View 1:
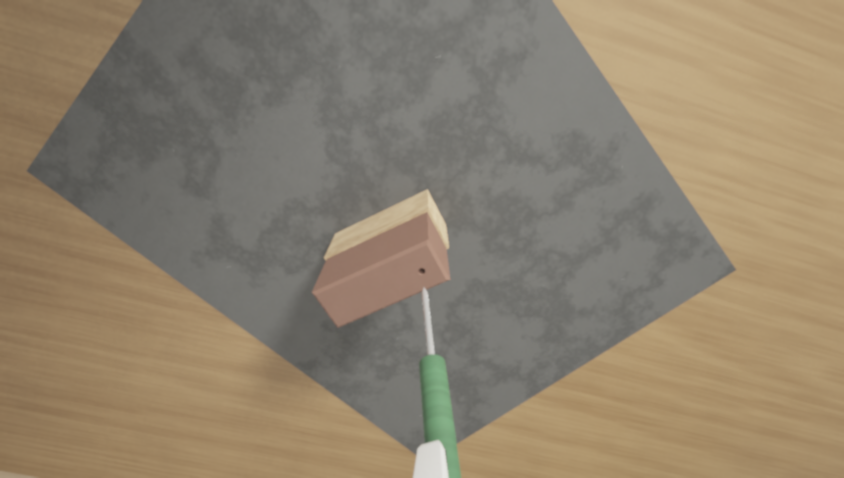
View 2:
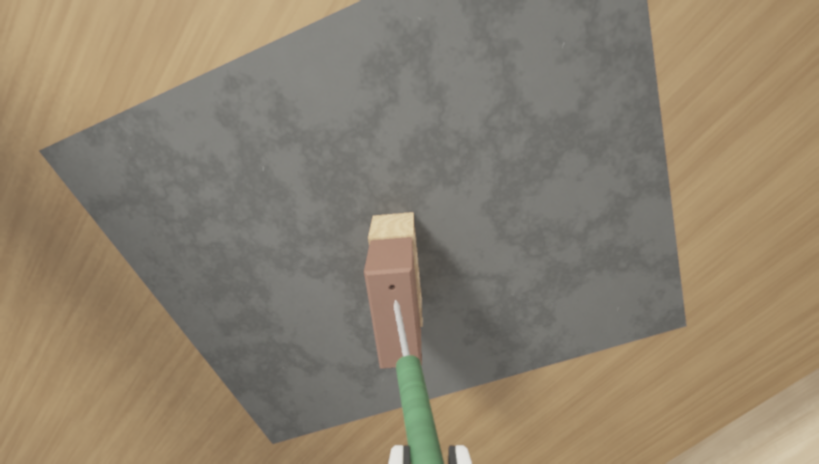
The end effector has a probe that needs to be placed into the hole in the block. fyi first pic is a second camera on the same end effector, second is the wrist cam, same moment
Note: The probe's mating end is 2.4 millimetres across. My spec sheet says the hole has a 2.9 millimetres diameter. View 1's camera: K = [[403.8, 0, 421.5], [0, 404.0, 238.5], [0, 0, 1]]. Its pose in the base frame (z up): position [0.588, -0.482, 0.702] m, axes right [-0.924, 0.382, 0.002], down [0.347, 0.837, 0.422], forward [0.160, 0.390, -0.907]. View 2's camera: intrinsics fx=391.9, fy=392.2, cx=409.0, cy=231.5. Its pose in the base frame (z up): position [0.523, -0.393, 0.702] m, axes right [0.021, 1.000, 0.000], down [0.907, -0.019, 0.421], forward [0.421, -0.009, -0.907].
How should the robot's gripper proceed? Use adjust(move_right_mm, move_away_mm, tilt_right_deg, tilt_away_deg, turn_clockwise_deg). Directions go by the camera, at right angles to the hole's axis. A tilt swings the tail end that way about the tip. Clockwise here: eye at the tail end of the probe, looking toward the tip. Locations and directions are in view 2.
adjust(-2.0, 0.3, -8, 1, 0)
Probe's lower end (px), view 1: [423, 287]
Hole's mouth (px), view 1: [421, 271]
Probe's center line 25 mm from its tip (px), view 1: [428, 332]
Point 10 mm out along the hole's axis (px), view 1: [421, 283]
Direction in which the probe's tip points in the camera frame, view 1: [-0.06, -0.53, 0.84]
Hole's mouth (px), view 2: [392, 287]
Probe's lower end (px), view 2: [395, 300]
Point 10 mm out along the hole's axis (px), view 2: [391, 300]
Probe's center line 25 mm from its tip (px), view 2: [403, 338]
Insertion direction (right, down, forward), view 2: [0.00, -0.42, 0.91]
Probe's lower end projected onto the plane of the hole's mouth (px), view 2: [396, 287]
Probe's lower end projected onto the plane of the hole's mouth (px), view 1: [423, 275]
